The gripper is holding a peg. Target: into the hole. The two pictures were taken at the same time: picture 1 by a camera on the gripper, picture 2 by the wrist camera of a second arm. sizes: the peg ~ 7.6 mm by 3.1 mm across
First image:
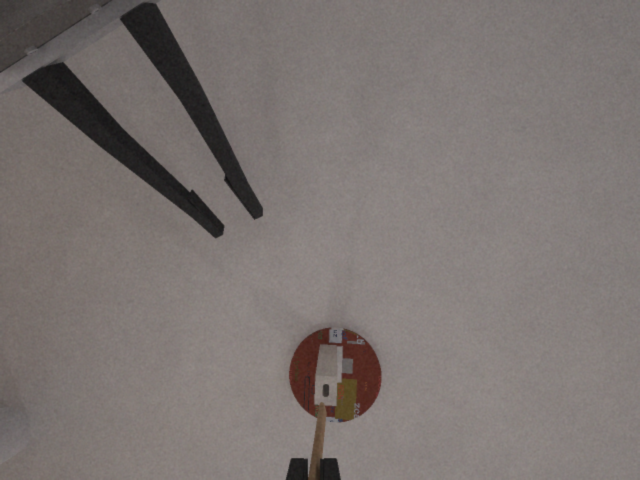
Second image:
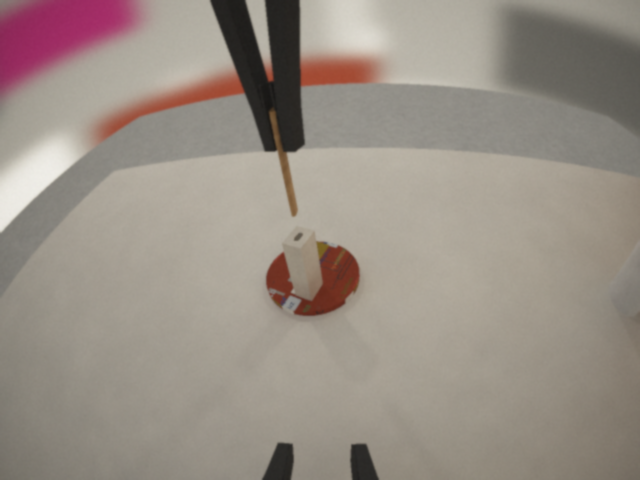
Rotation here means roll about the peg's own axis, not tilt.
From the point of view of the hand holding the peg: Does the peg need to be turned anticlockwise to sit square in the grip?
No

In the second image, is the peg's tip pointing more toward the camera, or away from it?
Away

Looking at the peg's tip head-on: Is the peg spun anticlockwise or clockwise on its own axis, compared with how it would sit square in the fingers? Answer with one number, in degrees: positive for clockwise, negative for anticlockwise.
14.1

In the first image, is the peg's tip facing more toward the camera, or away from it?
Away

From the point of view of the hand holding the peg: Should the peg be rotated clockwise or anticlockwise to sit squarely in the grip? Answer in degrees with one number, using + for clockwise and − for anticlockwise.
14.1
